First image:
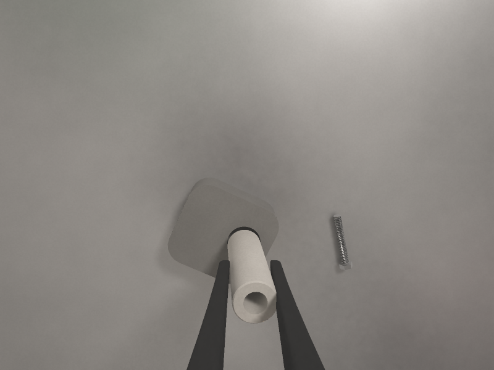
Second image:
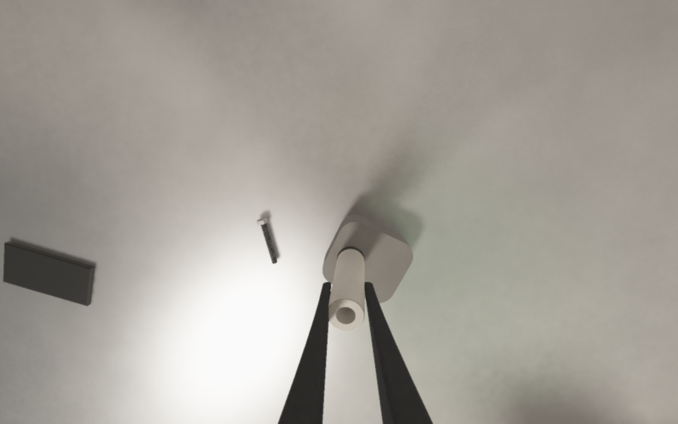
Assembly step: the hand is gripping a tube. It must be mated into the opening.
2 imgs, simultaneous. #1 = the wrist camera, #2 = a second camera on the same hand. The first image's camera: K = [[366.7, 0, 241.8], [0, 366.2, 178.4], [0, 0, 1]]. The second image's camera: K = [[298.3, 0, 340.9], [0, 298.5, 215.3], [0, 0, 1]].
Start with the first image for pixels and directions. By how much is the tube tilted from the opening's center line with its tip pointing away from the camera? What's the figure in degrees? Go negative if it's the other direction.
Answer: 1

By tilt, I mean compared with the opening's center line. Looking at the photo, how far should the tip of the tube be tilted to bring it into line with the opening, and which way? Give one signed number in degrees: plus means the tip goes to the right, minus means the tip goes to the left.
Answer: 2°

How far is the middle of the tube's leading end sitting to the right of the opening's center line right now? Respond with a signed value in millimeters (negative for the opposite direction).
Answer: 0

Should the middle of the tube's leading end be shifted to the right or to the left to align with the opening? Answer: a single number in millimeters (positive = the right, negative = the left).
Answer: 0
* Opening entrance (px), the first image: x=243, y=242
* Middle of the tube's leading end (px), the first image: x=244, y=245
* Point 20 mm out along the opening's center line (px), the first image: x=245, y=259
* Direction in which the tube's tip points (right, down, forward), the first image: [-0.07, -0.19, 0.98]
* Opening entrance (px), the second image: x=350, y=259
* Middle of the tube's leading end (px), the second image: x=350, y=261
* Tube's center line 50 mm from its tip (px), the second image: x=346, y=309
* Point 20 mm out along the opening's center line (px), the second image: x=350, y=273
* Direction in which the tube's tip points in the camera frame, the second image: [0.07, -0.27, 0.96]
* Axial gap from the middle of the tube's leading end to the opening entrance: 4 mm
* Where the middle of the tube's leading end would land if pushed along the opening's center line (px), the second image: x=350, y=259
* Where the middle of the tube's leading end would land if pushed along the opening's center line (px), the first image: x=243, y=242

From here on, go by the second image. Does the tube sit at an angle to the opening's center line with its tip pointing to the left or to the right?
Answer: Right

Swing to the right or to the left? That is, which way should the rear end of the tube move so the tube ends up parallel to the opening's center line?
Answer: Right
